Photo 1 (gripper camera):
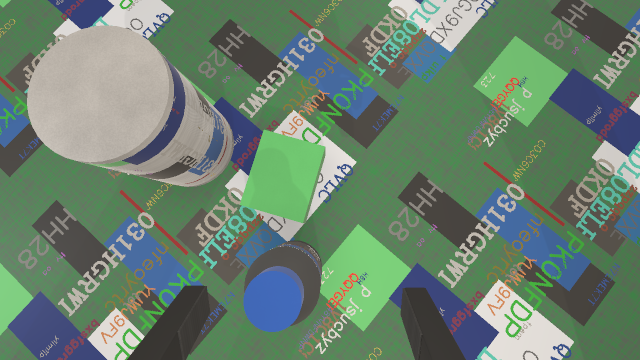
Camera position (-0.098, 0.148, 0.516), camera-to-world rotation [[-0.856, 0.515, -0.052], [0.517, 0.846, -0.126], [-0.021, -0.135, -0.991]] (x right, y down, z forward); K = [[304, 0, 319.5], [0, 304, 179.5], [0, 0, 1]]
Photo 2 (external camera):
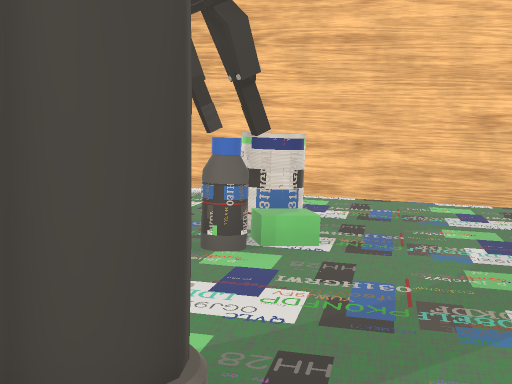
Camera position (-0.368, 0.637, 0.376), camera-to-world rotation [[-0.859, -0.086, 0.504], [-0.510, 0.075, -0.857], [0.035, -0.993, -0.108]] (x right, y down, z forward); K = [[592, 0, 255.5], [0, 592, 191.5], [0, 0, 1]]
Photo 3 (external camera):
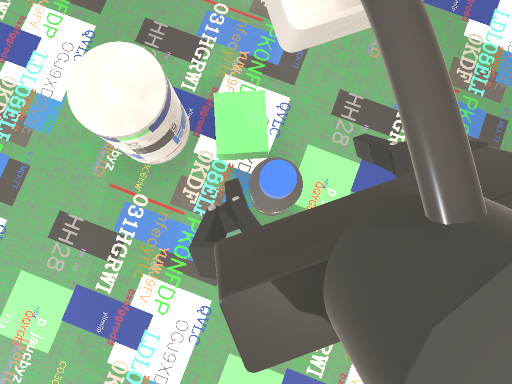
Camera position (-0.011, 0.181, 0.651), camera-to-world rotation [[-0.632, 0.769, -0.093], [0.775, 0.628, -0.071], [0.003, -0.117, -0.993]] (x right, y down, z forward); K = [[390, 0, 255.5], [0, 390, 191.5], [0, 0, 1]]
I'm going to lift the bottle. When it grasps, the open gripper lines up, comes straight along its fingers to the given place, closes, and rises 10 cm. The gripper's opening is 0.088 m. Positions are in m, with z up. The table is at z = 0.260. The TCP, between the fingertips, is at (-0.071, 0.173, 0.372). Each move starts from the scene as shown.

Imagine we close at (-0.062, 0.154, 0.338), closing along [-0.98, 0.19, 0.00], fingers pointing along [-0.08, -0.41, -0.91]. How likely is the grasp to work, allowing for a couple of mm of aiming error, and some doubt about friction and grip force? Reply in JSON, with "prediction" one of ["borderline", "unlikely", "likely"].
{"prediction": "likely"}

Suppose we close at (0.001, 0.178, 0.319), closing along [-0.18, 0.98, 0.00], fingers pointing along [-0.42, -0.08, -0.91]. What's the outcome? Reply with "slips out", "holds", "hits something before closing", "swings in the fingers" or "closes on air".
closes on air

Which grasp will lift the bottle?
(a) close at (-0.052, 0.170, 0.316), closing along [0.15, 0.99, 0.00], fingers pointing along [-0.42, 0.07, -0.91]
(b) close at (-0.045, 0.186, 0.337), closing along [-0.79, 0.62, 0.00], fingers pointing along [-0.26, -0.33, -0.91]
(a)

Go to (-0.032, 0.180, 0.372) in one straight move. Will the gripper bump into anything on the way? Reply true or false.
false

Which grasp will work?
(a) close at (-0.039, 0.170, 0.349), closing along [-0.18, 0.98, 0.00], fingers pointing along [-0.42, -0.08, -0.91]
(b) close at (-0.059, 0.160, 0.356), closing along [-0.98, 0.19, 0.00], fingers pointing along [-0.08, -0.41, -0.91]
(b)

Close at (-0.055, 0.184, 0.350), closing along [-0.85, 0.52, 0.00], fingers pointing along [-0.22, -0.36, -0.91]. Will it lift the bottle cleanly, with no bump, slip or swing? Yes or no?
No

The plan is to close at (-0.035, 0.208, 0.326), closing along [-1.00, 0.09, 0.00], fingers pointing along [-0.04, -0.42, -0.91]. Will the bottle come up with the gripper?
No.

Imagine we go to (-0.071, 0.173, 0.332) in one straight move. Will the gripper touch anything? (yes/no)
no

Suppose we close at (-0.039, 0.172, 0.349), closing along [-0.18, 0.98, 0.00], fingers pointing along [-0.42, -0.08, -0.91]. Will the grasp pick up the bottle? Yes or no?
No

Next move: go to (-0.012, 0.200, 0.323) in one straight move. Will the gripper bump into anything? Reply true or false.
false
